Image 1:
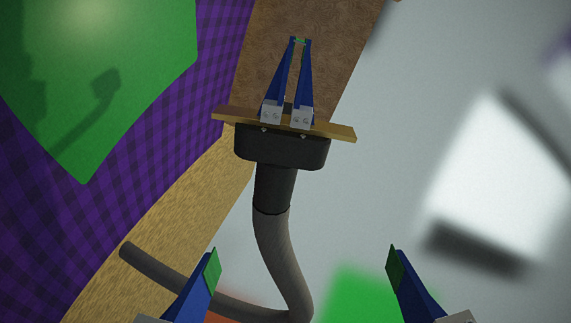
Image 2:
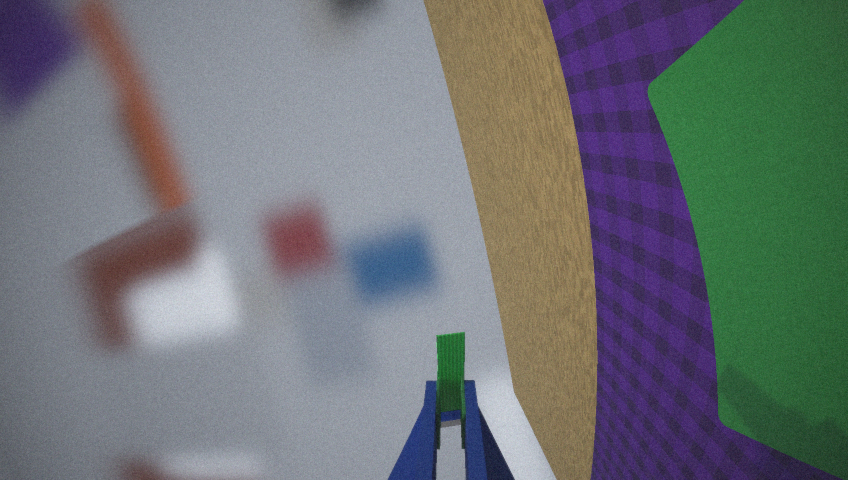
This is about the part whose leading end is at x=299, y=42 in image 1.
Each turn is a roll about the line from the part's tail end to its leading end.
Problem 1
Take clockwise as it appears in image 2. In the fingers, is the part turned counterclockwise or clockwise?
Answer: counterclockwise
